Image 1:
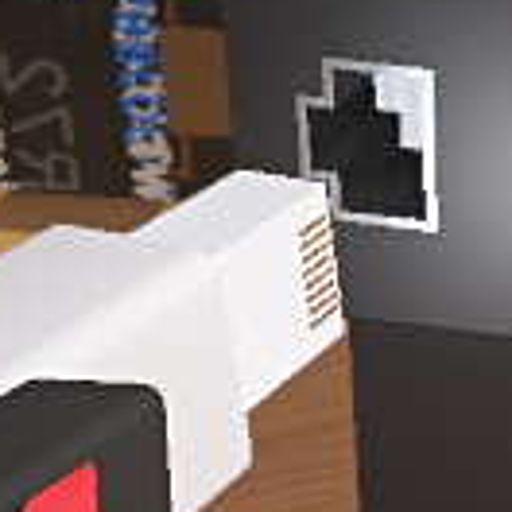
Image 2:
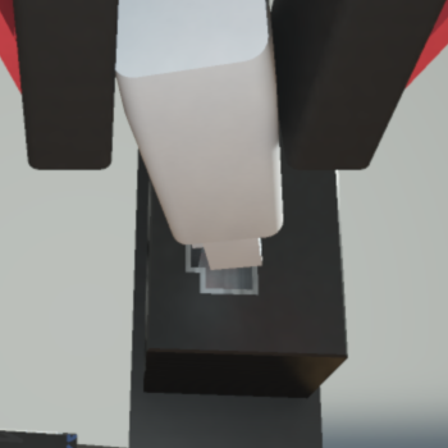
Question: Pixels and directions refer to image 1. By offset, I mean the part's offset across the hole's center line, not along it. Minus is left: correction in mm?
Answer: 1.4 mm
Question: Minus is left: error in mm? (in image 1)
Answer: -1.4 mm
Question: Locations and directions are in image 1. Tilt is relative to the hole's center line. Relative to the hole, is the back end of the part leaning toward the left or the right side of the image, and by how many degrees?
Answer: Toward the left side, 11.5 degrees
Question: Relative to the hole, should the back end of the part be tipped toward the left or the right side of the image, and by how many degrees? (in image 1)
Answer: Toward the right side, 11.5 degrees
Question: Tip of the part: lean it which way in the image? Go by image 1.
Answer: Left
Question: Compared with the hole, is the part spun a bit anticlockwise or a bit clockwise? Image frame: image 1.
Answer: anticlockwise
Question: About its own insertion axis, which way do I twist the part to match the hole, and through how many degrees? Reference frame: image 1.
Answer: Clockwise, through 2.8 degrees.
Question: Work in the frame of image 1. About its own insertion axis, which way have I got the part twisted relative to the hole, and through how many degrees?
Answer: Counterclockwise, through 2.8 degrees.
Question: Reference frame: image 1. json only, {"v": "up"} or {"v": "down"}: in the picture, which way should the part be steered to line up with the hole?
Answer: {"v": "up"}
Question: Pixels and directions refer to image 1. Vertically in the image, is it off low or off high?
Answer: Low
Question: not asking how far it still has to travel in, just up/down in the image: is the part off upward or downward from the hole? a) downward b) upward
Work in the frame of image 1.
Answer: a
